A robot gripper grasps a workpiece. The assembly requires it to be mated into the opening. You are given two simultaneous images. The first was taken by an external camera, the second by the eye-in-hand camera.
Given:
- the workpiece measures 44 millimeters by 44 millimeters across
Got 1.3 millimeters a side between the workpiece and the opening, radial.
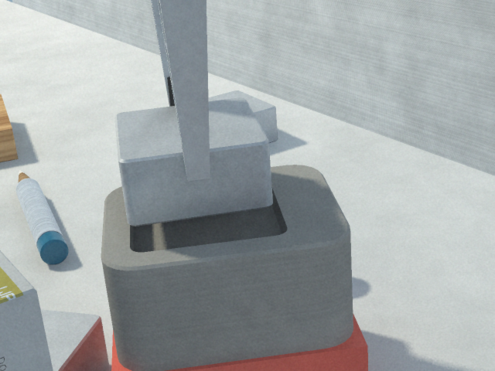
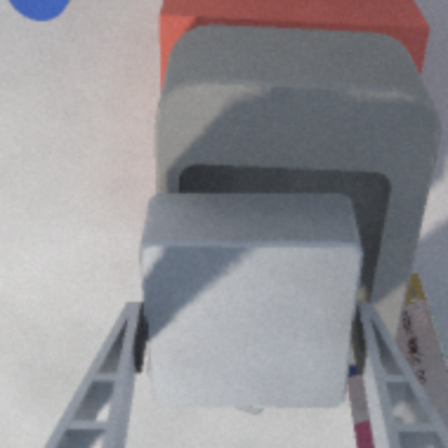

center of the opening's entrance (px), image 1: [204, 209]
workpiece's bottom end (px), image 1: [194, 188]
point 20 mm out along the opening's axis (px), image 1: [197, 150]
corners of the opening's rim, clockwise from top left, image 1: [130, 188], [266, 172], [289, 233], [130, 253]
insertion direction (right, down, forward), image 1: [0.07, 0.91, 0.41]
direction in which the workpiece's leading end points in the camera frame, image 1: [0.07, 0.91, 0.41]
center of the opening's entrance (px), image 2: [278, 259]
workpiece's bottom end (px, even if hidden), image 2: [249, 277]
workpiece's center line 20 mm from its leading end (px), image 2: [249, 329]
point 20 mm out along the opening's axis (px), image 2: [281, 309]
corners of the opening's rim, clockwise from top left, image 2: [179, 163], [394, 172], [362, 341], [179, 333]
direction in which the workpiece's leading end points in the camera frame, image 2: [0.01, -0.63, 0.77]
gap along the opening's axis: 4.6 mm
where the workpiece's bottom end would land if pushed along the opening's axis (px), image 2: [248, 266]
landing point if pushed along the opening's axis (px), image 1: [195, 201]
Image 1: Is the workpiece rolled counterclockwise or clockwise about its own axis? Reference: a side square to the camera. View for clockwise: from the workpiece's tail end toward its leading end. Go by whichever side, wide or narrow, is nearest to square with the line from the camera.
counterclockwise
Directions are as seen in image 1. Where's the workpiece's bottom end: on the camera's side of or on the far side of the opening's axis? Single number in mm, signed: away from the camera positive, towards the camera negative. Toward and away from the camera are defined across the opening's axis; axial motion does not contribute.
6.8
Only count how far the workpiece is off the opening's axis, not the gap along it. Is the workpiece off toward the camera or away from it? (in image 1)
away
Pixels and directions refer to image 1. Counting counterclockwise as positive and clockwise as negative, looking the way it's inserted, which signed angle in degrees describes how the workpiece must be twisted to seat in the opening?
-2°
